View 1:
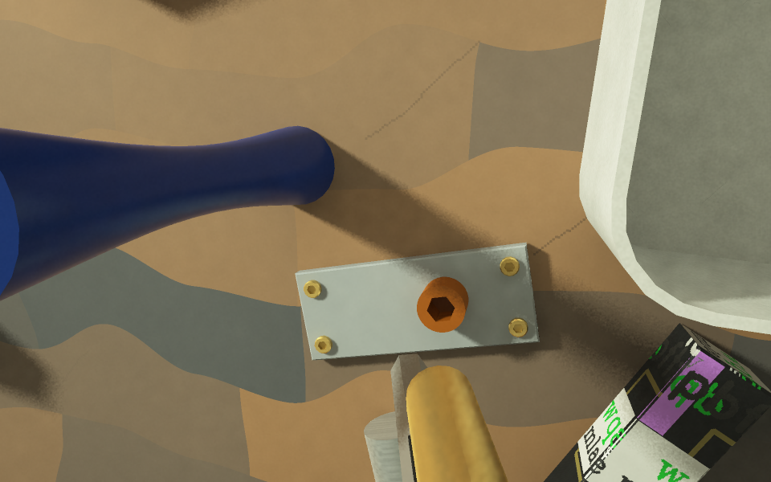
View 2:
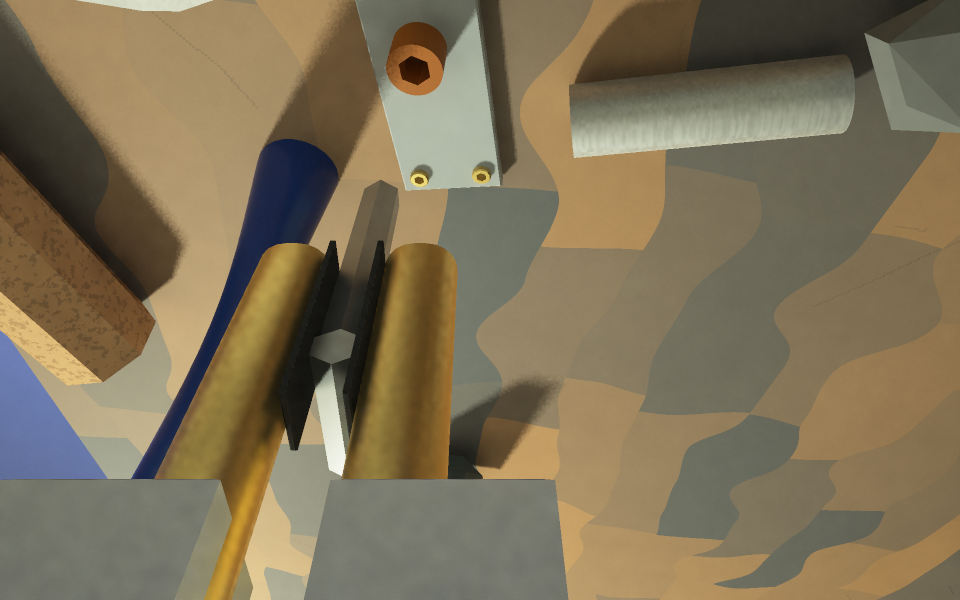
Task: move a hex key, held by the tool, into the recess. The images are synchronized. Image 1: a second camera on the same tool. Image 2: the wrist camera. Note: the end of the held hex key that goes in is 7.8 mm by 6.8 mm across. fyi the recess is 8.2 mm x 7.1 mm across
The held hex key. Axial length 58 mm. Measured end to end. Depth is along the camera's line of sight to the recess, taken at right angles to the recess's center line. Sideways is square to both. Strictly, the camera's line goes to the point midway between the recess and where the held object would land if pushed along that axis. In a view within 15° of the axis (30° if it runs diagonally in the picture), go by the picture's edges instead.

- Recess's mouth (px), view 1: (440, 309)
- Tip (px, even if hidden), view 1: (408, 368)
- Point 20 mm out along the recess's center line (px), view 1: (429, 332)
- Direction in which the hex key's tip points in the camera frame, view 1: [-0.04, -0.24, 0.97]
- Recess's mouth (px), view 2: (414, 70)
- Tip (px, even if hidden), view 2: (382, 196)
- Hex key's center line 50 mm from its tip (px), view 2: (343, 349)
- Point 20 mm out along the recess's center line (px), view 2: (403, 120)
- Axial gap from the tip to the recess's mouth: 4.49 cm
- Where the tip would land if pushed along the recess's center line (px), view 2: (411, 72)
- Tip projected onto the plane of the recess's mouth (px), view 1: (438, 306)

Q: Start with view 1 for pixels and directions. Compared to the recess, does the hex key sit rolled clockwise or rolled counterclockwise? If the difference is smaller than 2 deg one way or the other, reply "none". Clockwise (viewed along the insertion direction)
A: Clockwise

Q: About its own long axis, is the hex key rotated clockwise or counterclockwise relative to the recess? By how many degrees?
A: Clockwise, 7 deg

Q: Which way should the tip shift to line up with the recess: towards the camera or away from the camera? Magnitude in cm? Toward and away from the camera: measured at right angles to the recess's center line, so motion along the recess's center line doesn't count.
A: Away, 0.05 cm

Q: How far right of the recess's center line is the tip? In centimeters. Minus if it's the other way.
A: -0.09

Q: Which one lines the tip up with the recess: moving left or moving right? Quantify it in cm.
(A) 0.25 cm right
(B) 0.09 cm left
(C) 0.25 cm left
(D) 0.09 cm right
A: D
